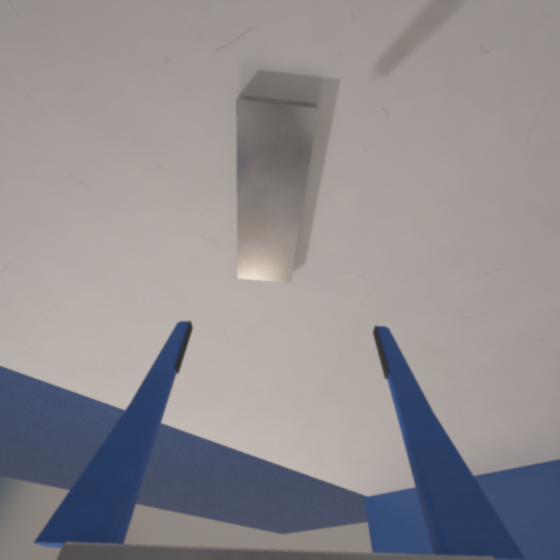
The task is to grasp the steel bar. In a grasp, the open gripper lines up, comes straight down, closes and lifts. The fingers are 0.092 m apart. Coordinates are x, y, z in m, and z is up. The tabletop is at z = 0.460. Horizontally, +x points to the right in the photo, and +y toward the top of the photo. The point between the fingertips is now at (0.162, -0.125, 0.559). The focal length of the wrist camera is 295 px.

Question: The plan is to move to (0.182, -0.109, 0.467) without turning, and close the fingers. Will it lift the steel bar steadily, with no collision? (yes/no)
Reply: no

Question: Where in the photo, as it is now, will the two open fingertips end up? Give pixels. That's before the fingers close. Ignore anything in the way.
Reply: (249, 209) and (380, 211)
